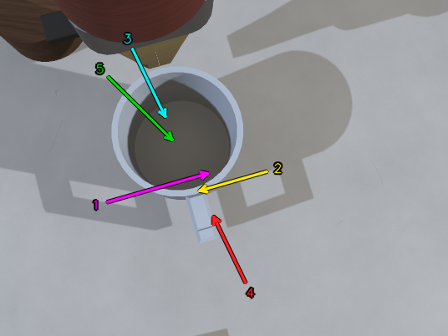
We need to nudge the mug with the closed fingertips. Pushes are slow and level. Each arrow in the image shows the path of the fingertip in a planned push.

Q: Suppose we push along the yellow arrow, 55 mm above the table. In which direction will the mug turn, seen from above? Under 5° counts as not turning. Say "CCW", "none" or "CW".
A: CW
